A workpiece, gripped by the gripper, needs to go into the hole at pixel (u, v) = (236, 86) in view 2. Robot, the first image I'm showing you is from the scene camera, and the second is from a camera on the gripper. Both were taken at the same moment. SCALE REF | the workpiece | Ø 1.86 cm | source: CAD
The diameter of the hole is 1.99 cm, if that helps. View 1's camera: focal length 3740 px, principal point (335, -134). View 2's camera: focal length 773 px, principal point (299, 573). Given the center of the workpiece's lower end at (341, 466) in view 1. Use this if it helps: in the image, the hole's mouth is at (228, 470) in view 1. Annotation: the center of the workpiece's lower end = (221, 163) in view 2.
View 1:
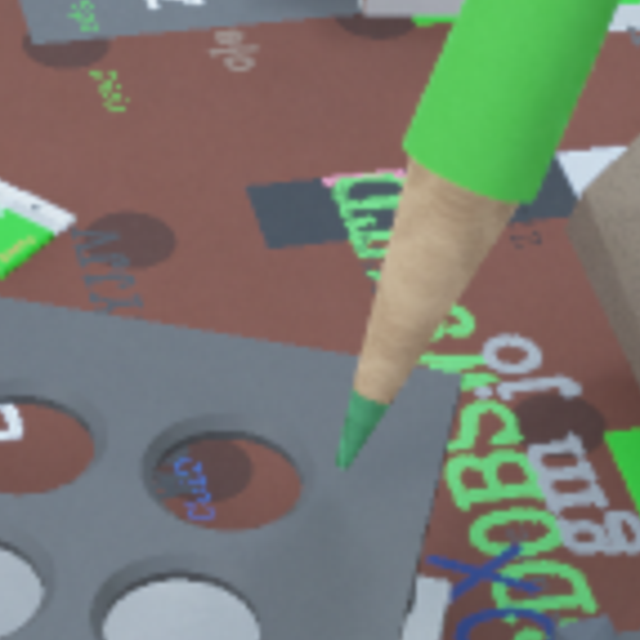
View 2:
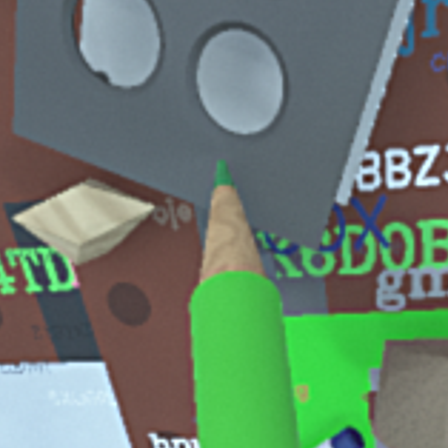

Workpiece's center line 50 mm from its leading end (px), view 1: (485, 131)
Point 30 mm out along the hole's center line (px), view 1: (238, 297)
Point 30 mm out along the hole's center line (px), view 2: (196, 119)
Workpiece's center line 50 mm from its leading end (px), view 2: (238, 327)
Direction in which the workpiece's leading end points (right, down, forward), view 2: [-0.11, -0.89, 0.44]
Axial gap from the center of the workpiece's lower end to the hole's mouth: 3.3 mm
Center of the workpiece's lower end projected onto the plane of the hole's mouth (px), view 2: (225, 158)
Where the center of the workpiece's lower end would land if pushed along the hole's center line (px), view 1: (340, 484)

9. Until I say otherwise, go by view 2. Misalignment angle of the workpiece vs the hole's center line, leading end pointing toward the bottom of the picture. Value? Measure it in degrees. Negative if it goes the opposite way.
-21

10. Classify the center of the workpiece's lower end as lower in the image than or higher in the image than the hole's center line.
Lower

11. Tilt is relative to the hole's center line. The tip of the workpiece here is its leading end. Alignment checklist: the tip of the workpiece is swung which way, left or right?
left

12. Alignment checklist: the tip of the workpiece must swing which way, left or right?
right
